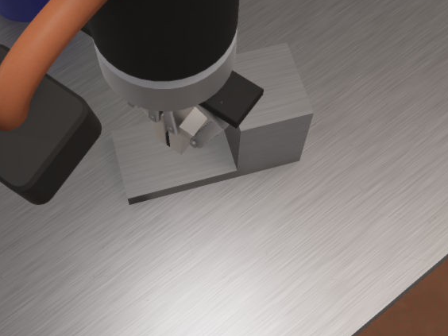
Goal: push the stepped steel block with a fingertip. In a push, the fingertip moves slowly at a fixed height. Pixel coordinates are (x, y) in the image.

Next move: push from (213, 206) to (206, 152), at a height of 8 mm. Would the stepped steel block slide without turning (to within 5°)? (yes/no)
no
